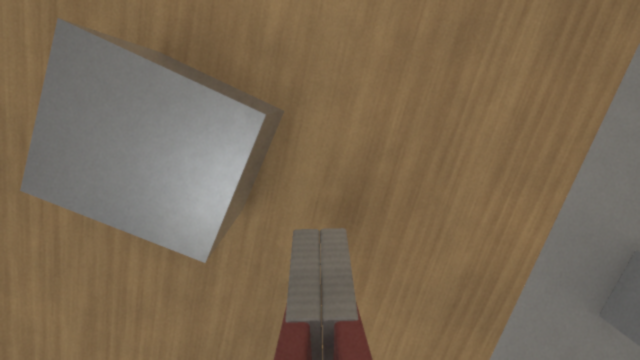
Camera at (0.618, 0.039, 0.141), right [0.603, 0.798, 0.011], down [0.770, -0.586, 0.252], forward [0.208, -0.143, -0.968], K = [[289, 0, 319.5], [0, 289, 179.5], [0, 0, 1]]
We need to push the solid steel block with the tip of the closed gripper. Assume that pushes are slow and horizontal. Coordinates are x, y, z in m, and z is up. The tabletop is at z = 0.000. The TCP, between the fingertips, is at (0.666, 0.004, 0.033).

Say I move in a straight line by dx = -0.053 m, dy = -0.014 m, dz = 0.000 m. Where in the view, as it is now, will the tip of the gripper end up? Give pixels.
(207, 172)

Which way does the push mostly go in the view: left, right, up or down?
left

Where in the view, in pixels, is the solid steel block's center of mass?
(178, 142)

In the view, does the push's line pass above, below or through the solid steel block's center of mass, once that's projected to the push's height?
Through it

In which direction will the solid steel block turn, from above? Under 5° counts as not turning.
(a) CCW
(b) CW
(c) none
c

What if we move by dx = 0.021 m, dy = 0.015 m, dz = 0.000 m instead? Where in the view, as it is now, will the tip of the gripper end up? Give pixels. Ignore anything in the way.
(378, 267)

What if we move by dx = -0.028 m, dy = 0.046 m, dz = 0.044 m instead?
(411, 149)

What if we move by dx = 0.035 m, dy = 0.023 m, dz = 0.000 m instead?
(411, 281)

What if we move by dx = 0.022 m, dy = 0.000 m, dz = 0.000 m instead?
(351, 289)

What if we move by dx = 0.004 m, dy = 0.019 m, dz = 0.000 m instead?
(362, 234)

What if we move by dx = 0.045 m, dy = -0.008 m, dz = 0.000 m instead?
(366, 333)
